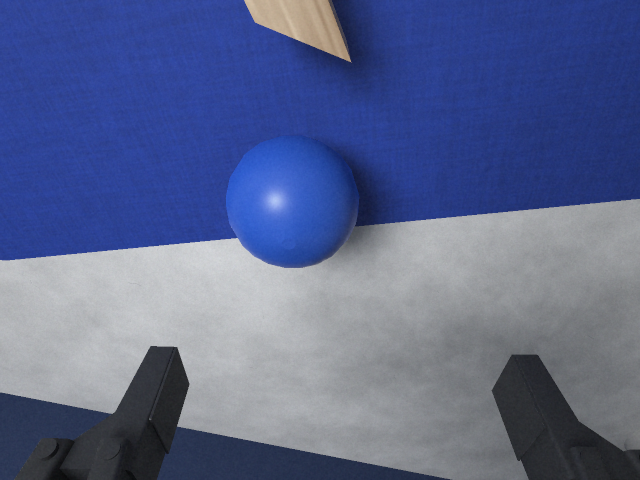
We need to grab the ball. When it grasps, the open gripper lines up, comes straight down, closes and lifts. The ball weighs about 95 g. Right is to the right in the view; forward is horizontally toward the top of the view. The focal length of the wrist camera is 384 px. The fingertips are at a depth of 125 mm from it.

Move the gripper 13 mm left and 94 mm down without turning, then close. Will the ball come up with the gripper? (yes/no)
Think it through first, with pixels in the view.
Open fingertips: (210, 206) and (409, 211)
Their height above the table: 35 mm
Way in: clear.
The fingers overlap it by 32 mm from their tips.
Width at the pads: 65 mm
Once gripped, the pads press on it head-on.
Weight: about 95 g
Center of mass: (293, 202), 3 mm horizontally from the middle of where it's gripped
The pads can hold that.
Answer: yes

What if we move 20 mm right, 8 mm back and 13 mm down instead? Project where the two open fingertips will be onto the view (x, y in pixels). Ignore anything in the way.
(255, 347) and (537, 353)

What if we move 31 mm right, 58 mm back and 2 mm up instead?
(289, 453) and (537, 458)
